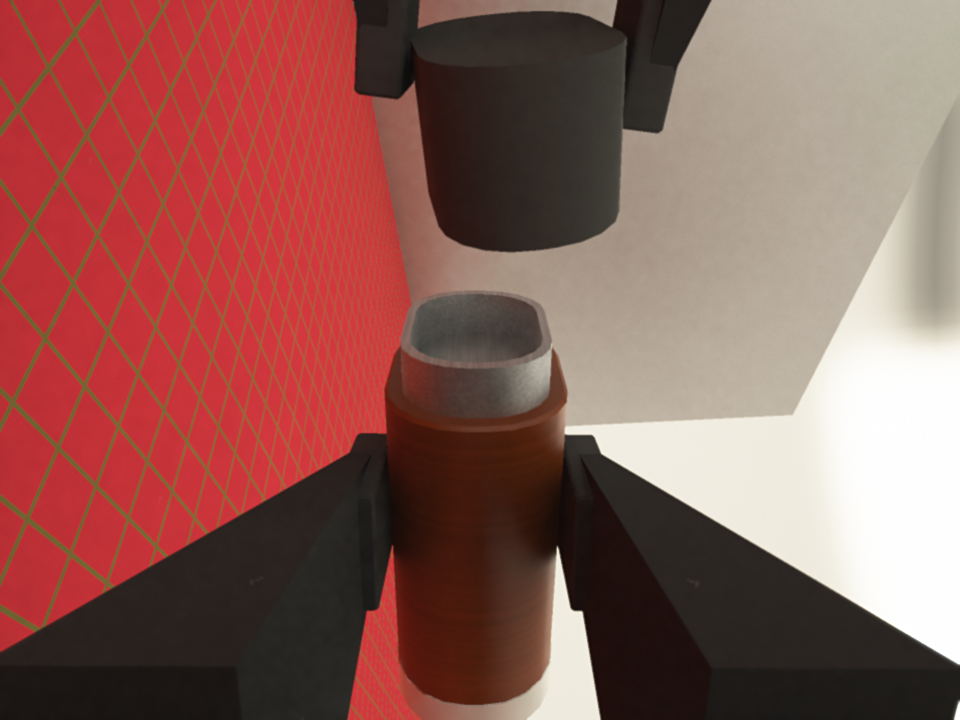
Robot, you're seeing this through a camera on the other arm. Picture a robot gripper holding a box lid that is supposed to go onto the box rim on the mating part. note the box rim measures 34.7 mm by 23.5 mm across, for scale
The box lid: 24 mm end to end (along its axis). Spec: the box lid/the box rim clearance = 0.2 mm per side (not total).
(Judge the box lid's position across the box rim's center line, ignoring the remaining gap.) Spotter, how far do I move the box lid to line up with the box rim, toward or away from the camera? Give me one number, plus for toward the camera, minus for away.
+5.0 mm
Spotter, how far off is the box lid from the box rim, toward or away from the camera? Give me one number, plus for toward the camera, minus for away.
-5.0 mm
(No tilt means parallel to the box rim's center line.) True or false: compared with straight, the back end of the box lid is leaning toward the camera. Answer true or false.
true
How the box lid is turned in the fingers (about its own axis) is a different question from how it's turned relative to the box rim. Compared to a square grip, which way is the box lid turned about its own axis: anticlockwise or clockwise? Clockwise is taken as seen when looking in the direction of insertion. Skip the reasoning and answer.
anticlockwise
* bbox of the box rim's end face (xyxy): [400, 290, 551, 368]
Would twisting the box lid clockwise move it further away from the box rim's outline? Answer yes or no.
No
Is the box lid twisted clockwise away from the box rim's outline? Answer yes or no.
No
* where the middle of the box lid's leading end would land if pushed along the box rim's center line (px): (514, 314)
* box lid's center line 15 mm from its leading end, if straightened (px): (520, 97)
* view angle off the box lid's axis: 68.1°
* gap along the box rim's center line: 19.4 mm
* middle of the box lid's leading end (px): (517, 198)
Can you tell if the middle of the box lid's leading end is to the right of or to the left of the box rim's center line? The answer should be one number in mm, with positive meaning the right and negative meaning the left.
6.3
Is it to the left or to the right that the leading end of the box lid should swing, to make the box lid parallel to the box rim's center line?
left
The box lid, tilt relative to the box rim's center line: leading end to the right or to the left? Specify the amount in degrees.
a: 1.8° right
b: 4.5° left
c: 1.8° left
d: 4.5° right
d
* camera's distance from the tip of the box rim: 11.3 cm
